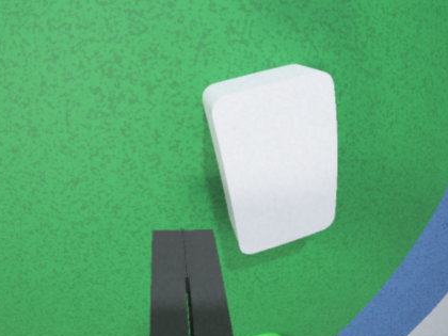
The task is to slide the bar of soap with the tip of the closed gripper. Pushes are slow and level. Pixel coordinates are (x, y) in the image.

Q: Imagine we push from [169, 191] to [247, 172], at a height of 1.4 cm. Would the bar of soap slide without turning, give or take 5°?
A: Yes.
